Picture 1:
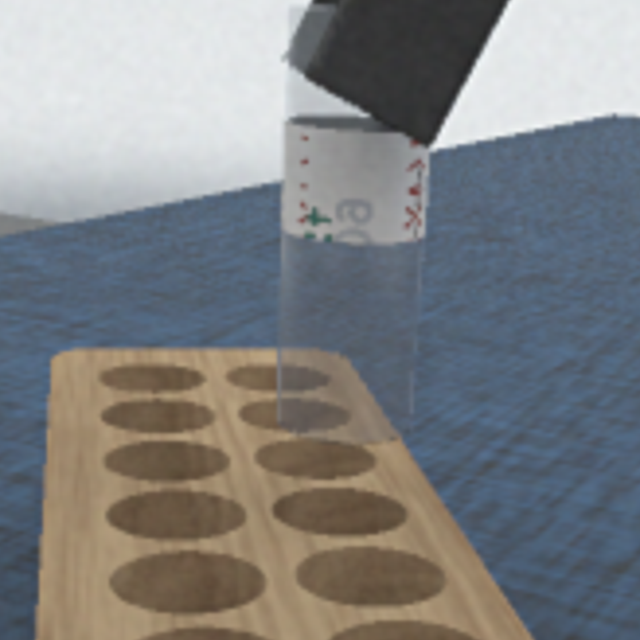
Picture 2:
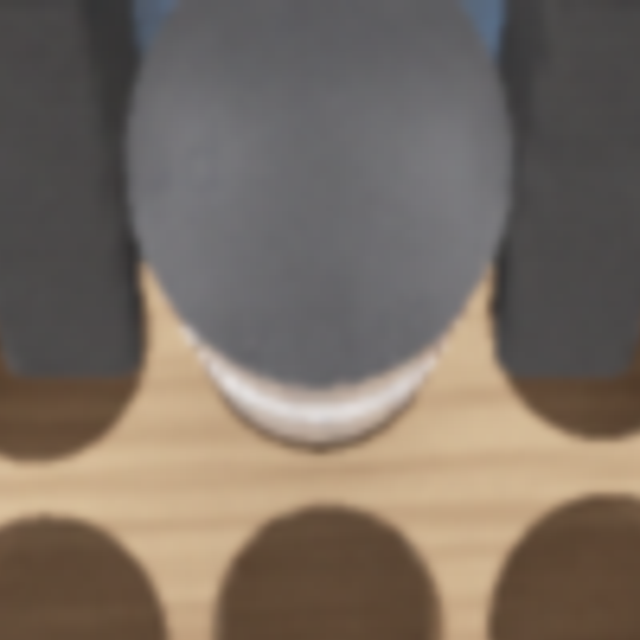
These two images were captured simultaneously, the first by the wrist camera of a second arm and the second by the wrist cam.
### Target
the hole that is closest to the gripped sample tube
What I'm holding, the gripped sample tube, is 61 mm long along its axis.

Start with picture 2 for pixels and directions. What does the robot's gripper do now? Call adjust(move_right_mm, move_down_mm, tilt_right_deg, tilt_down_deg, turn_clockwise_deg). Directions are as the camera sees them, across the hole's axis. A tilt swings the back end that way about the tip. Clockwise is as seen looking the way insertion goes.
adjust(0.0, 0.0, 0, 0, 0)
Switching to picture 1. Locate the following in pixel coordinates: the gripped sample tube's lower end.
(343, 427)
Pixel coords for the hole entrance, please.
(340, 511)
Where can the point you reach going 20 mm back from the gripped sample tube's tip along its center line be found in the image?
(349, 300)
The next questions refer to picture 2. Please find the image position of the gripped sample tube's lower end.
(318, 295)
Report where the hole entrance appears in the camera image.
(318, 313)
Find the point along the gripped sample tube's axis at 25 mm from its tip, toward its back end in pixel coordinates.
(318, 255)
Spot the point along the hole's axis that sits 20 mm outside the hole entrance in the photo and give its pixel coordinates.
(318, 286)
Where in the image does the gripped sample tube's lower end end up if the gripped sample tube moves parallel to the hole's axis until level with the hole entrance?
(318, 313)
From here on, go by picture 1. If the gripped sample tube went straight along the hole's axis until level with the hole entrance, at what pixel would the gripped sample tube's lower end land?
(340, 511)
